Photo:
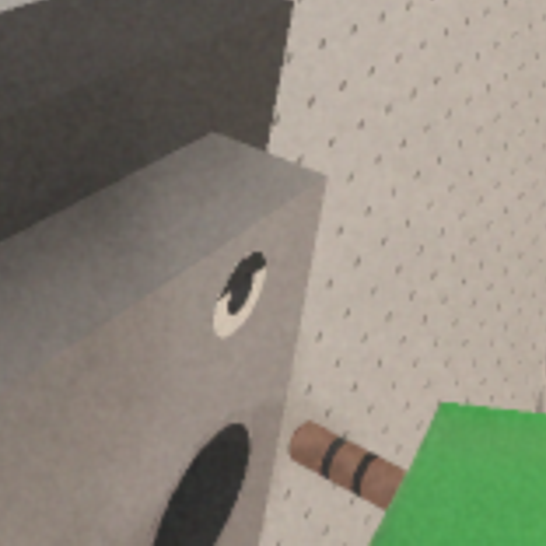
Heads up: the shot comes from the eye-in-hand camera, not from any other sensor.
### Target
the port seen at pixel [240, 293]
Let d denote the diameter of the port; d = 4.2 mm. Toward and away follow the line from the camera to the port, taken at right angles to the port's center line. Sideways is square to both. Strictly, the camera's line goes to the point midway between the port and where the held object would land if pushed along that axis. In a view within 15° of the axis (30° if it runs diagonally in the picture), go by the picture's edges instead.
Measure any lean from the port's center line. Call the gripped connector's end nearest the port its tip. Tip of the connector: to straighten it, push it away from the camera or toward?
Toward

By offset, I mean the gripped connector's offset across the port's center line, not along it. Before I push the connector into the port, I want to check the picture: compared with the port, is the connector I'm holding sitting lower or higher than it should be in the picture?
lower

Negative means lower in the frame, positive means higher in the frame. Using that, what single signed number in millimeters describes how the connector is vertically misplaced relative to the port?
-9.1 mm
